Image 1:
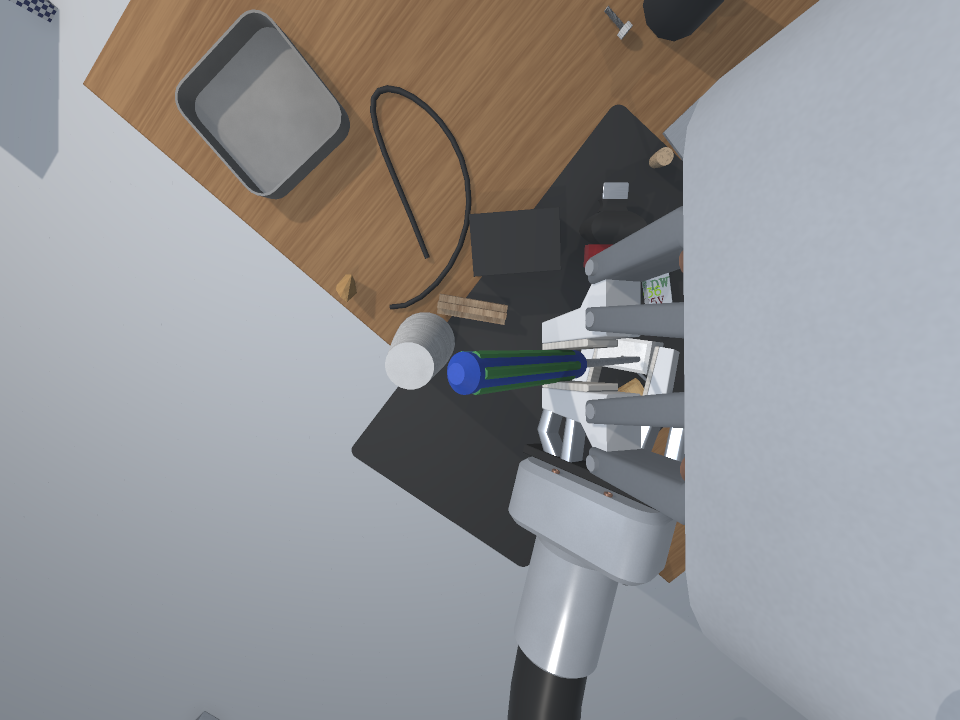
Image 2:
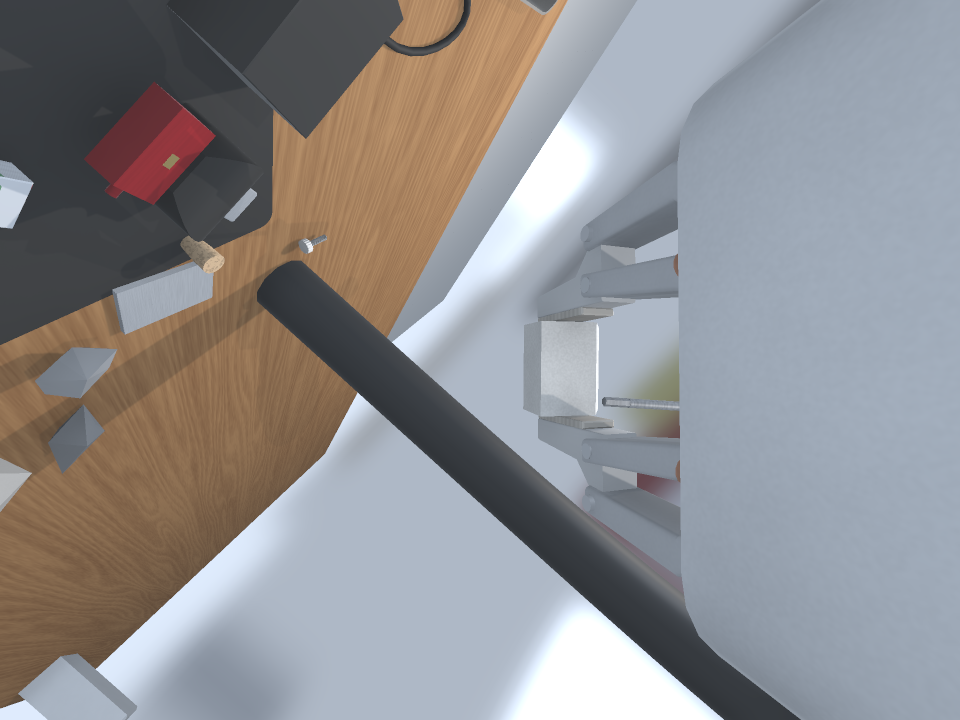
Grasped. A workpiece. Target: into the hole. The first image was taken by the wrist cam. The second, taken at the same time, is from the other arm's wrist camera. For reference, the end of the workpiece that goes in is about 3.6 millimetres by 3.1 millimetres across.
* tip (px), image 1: [637, 359]
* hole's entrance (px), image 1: [622, 358]
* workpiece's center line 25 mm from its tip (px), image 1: [623, 360]
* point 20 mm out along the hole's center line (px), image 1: [608, 358]
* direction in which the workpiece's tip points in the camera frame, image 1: [0.61, -0.03, 0.79]
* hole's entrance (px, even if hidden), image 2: [592, 373]
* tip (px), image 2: [603, 401]
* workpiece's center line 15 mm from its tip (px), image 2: [639, 403]
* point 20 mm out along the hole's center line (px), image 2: [640, 373]
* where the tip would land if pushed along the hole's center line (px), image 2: [589, 401]
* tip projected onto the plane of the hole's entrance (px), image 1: [641, 359]
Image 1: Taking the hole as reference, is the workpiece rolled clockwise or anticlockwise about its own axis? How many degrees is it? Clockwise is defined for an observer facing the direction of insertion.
Can't tell exactly from this view: somewhere between 14° clockwise and 25° anticlockwise. A closer look or another angle would help.
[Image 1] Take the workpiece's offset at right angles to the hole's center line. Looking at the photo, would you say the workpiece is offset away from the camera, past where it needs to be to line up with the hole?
No
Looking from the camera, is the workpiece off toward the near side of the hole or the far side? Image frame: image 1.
Near side
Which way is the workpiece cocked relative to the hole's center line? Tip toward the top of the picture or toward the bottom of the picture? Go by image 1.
up
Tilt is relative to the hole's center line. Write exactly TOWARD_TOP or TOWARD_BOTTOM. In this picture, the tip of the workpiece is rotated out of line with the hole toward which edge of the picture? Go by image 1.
TOWARD_TOP
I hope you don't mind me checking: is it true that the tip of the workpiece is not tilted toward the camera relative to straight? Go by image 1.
Yes
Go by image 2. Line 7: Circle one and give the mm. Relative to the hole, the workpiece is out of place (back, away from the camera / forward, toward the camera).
Back, away from the camera, 2.5 mm
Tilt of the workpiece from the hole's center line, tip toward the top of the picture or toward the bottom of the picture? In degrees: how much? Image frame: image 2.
4° up
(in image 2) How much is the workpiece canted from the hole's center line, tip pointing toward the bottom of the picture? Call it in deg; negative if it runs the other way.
-4
